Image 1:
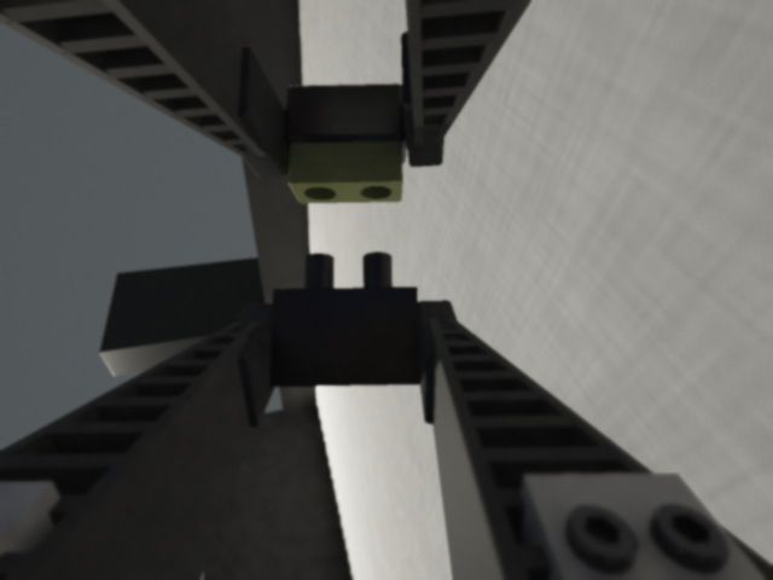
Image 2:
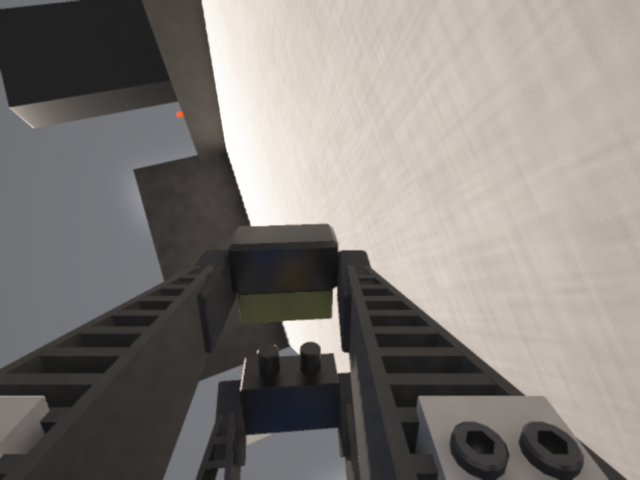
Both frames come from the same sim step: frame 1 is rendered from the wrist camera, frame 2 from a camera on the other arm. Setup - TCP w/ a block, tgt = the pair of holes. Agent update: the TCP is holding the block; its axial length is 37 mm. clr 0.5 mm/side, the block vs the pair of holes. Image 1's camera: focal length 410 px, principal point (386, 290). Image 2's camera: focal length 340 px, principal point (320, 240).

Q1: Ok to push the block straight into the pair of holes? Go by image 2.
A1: Yes. It's lined up and straight, so guide it straight in.
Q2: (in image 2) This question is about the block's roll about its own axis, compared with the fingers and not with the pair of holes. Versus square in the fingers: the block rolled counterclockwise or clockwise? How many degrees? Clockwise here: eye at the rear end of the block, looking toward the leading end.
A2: 0 degrees
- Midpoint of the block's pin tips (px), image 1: (348, 255)
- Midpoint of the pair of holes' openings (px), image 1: (348, 193)
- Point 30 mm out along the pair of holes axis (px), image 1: (348, 292)
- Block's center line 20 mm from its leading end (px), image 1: (348, 324)
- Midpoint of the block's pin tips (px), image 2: (289, 349)
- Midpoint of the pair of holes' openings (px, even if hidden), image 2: (287, 308)
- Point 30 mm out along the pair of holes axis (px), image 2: (289, 369)
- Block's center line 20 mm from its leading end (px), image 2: (290, 386)
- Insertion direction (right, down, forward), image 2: [0.00, -0.91, -0.40]
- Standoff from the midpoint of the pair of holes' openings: 19.2 mm
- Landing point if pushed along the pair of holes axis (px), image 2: (287, 308)
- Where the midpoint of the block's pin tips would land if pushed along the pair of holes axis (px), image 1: (348, 193)
